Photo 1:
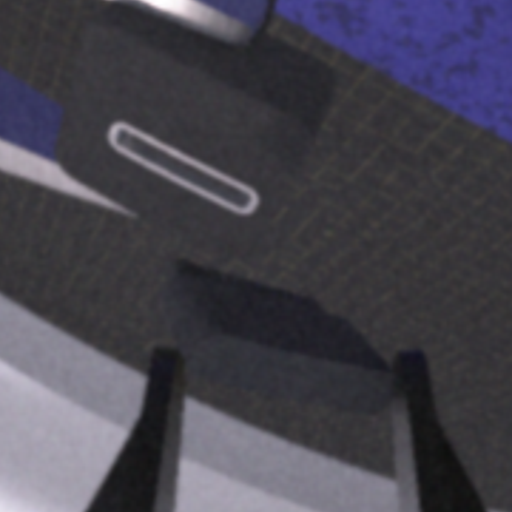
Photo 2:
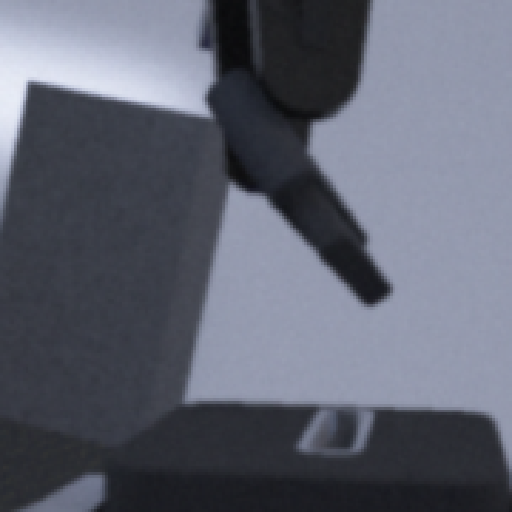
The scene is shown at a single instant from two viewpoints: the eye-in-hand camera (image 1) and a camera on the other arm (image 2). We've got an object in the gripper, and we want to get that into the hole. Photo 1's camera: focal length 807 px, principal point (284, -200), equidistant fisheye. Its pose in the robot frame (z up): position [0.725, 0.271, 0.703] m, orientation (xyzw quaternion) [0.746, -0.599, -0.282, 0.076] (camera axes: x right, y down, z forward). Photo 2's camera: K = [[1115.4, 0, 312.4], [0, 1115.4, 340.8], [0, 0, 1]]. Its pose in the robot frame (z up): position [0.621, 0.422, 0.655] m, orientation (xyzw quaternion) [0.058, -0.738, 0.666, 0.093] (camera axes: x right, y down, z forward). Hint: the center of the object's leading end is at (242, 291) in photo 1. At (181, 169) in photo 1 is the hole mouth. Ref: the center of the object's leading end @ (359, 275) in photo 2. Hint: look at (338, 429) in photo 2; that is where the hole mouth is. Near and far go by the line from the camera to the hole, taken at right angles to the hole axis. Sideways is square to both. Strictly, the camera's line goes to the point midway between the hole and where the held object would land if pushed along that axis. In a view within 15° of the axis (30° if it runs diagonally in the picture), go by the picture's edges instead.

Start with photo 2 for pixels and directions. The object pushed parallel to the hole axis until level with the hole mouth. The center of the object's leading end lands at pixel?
(356, 404)
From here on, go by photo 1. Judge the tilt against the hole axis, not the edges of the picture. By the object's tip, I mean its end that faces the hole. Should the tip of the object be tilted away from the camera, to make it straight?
No
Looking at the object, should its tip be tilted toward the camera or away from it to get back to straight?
toward
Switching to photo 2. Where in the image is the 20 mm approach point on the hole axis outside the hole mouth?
(342, 251)
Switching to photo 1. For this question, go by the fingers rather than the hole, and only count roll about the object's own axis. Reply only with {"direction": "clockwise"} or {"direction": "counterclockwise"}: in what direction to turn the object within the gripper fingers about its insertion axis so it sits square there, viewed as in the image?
{"direction": "counterclockwise"}
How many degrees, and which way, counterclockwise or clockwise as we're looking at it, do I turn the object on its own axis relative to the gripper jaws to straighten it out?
24.8 degrees counterclockwise
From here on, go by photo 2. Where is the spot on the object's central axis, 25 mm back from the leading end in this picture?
(263, 133)
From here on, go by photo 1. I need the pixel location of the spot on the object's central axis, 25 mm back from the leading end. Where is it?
(296, 372)
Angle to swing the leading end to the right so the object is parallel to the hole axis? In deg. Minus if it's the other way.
21.4
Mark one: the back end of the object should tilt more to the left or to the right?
left
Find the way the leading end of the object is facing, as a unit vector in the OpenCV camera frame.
[-0.30, 0.14, 0.94]
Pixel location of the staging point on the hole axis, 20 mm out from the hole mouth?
(128, 251)
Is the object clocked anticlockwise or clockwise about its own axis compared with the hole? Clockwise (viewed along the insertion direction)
Clockwise
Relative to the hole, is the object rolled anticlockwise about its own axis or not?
No
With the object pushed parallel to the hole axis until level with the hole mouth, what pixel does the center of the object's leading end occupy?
(277, 219)
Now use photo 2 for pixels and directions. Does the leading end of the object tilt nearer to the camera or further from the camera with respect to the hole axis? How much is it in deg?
Nearer, 29.9 degrees
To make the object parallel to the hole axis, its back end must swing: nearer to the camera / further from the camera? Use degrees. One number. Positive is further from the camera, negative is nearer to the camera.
-29.9
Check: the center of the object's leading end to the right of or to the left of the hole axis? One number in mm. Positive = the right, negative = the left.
2
